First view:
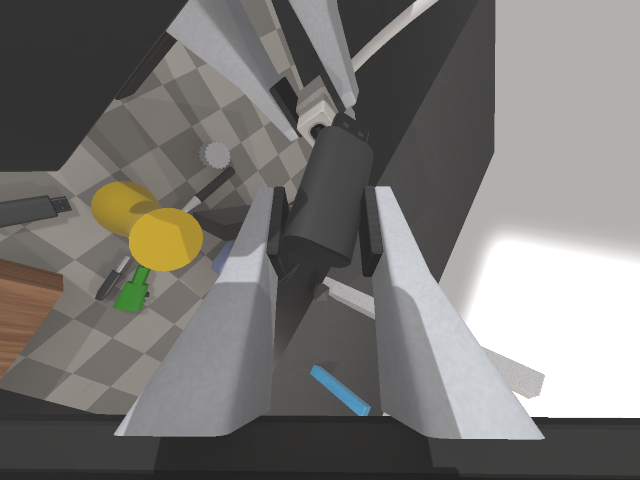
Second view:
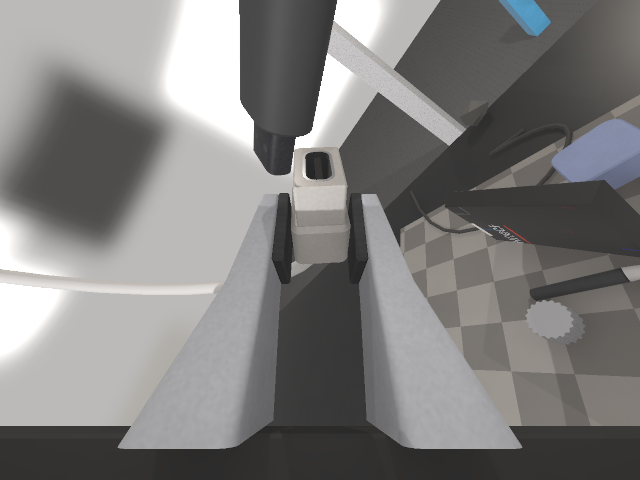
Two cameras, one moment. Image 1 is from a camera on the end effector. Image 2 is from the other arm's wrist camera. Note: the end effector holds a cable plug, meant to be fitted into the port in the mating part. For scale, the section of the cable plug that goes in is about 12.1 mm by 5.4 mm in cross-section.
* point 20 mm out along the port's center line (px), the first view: (322, 180)
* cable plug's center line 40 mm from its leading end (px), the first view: (320, 236)
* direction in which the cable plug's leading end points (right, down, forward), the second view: [-0.22, 0.68, 0.70]
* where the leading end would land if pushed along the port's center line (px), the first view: (351, 123)
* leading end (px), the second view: (271, 160)
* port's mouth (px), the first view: (325, 140)
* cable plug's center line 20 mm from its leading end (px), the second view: (281, 49)
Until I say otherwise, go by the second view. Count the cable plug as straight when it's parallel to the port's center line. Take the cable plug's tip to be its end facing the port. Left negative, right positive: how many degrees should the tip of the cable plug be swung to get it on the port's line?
13°
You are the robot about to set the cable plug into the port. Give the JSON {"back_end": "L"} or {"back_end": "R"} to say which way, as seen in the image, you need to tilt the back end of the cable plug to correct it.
{"back_end": "L"}
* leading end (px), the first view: (351, 126)
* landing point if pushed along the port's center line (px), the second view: (272, 167)
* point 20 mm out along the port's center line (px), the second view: (315, 56)
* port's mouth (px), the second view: (318, 164)
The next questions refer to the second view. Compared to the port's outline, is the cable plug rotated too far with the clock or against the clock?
against
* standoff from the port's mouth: 2 mm
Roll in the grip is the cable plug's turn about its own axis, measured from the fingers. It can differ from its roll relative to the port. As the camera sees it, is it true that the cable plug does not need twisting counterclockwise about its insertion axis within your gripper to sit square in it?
No
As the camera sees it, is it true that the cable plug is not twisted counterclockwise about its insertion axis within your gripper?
Yes
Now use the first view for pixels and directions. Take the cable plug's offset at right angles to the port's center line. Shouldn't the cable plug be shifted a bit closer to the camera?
No
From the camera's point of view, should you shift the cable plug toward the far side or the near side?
The far side
